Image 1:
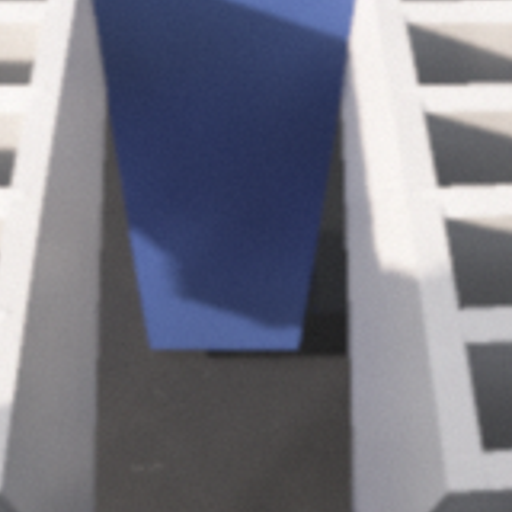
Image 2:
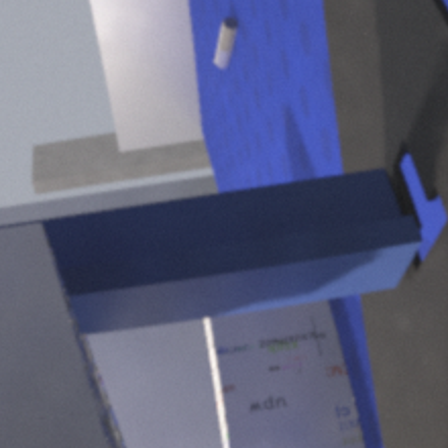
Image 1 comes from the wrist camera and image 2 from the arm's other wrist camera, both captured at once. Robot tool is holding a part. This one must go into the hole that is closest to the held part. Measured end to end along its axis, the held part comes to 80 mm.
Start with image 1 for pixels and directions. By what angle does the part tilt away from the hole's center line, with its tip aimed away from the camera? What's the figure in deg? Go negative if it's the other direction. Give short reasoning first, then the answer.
If it were straight, the part would be seen about 23° from end-on
It's seen about 23° from end-on
Its tail end leans 23 - 23 = 0°
Answer: 0

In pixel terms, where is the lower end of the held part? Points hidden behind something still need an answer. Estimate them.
(223, 284)

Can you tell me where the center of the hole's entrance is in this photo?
(280, 288)

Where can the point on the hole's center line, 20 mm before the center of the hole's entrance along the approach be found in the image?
(289, 217)

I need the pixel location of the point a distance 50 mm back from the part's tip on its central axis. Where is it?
(223, 51)

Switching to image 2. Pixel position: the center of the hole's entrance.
(414, 198)

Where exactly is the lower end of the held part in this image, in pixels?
(397, 220)

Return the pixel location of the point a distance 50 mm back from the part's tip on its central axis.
(114, 264)

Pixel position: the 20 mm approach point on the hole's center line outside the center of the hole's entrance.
(301, 216)

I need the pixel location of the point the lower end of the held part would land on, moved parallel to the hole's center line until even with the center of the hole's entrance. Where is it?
(404, 219)

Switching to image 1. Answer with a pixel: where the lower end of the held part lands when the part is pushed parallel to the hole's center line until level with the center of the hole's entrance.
(223, 288)
